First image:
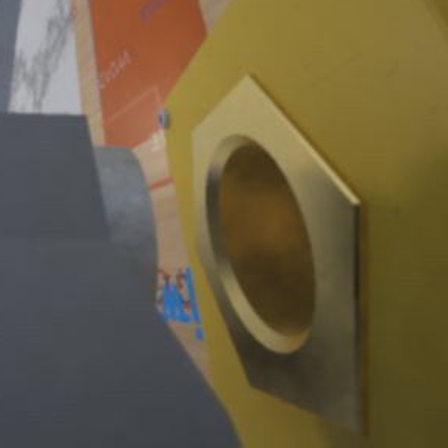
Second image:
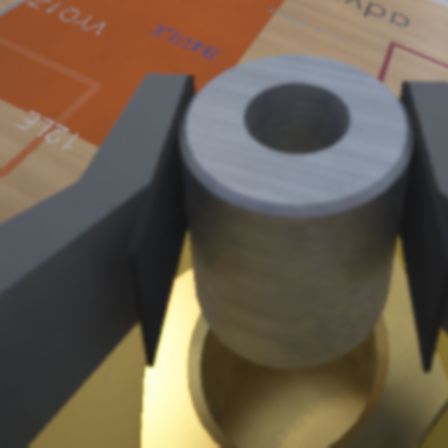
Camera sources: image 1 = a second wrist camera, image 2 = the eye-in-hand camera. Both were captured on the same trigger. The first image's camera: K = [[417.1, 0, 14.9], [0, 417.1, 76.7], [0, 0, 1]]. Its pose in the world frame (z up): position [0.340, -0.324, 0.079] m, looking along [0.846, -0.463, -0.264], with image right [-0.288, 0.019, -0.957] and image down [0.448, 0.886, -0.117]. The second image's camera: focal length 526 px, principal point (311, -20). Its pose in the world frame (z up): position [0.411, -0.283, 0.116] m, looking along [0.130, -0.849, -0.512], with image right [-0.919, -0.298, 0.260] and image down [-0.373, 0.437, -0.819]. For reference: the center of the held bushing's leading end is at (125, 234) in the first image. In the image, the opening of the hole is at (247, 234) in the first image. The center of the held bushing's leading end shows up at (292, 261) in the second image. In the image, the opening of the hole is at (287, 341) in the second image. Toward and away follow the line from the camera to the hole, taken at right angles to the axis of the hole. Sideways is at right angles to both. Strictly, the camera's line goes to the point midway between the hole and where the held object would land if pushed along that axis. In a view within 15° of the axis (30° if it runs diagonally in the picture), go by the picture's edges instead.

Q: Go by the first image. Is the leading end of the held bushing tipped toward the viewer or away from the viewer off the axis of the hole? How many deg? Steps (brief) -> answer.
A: If it were straight, the held bushing would be seen about 79° from end-on
It's seen about 74° from end-on
Its rear end leans 79 - 74 = 5° toward the viewer, so its leading end points away from the viewer
Answer: Away, 5°

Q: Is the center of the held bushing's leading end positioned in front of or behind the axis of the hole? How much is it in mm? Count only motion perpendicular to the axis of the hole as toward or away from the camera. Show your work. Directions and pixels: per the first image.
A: The first image: leading end at (125, 234), hole at (247, 234)
The second image: leading end at (292, 261), hole at (287, 341)
Let g be the gap along the axis, d the offset away from the first image's camera, and s the offset downward in the first image
s ≈ -0.4 mm
In the first image it looks 18.8 mm out along the axis: 0.91 g + 0.42 d = 18.8
In the second image it looks 2.4 mm across the axis (right is positive): -0.83 d - 0.56 s = 2.4
Solving: g = 21.9 mm, d = -2.6 mm
Answer: In front, 2.6 mm

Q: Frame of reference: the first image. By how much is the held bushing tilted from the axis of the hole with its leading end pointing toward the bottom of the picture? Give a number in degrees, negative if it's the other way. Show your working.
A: Leading end at (125, 234)
10 mm back along its center line: (68, 233)
If it were straight, that would be at (67, 236)
The difference has a component of 2.7 px toward the top of the picture
At about 6.18 px/mm, that's 2.7 / 6.18 = 0.4 mm
Its rear end leans asin(0.4 / 10) = 2° that way, so its leading end points toward the bottom of the picture
Answer: 2
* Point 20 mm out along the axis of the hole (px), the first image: (133, 237)
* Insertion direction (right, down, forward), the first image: [1.00, -0.04, -0.03]
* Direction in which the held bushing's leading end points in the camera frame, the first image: [1.00, 0.03, 0.03]
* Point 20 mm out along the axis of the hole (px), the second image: (277, 266)
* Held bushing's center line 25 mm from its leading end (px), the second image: (296, 137)
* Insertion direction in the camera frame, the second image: [0.06, 0.90, 0.44]
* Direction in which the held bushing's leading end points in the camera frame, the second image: [-0.04, 0.90, 0.44]
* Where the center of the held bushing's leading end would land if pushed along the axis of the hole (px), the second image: (302, 345)
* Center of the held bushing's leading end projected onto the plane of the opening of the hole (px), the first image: (254, 231)
